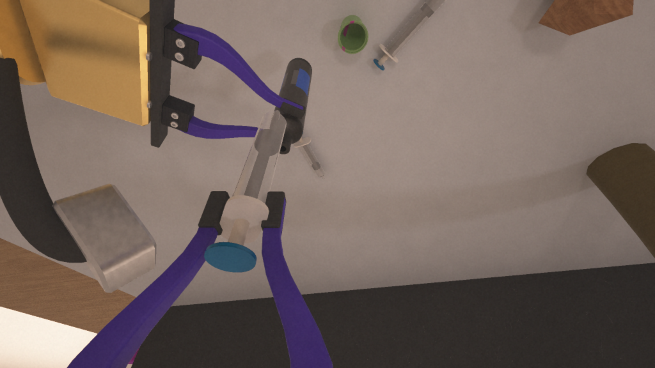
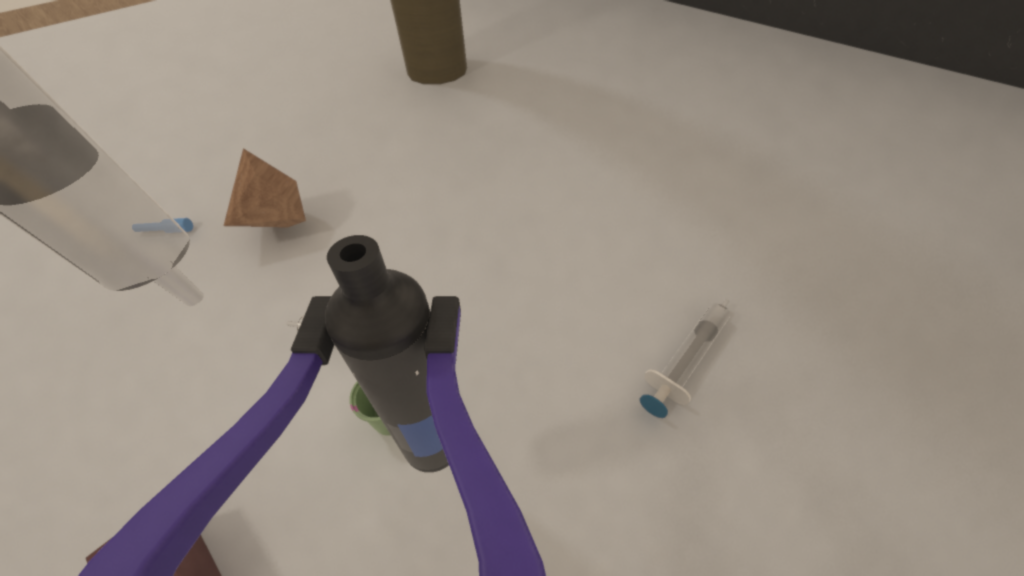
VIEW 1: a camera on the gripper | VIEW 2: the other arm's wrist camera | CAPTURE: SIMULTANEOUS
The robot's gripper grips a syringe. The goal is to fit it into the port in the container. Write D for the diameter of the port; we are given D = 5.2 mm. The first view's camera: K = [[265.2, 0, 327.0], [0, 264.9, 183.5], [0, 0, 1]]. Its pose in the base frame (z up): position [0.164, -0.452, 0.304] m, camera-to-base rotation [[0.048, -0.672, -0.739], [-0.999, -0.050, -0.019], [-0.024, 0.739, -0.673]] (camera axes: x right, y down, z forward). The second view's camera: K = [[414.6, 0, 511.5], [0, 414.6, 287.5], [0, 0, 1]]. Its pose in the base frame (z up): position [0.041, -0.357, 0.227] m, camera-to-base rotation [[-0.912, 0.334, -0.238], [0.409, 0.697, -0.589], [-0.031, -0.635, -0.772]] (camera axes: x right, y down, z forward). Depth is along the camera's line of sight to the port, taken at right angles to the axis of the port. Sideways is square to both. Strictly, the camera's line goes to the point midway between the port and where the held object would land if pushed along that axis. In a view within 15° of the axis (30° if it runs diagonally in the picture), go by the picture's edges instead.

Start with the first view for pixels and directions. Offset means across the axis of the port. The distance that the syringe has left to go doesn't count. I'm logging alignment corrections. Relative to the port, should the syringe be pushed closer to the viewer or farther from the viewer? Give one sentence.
It should be pushed farther from the viewer.
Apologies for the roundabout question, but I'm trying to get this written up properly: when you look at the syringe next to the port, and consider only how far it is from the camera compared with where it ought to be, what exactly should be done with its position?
Move it farther from the camera
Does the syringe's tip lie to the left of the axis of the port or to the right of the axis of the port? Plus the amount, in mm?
8.1 mm left
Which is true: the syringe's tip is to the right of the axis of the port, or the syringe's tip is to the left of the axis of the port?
left
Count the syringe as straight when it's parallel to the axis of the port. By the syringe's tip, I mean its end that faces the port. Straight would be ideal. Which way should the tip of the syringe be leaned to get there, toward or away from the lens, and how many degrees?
Toward the lens, 6°
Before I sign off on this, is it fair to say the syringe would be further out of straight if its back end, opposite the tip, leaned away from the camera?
No
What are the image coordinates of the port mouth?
x=282, y=148
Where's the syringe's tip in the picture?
x=277, y=112
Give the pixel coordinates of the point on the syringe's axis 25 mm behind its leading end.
x=269, y=136
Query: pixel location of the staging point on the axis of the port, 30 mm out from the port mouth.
x=274, y=182
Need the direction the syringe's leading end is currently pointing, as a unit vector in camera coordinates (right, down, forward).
[0.02, -0.69, 0.72]
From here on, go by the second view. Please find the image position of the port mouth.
x=352, y=252
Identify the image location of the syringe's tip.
x=194, y=298
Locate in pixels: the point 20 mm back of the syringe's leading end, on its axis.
x=96, y=216
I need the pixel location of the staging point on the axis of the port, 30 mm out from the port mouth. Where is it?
x=291, y=106
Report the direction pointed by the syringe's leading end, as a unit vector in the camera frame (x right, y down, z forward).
[0.09, 0.61, 0.79]
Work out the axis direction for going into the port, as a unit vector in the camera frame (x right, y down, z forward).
[0.00, 0.64, 0.77]
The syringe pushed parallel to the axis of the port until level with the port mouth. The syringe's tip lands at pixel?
x=195, y=299
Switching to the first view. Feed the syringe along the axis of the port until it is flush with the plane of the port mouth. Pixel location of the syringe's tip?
x=277, y=112
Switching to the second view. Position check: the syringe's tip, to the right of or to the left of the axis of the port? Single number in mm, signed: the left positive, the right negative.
27.3
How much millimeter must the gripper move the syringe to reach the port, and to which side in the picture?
27.3 mm to the right
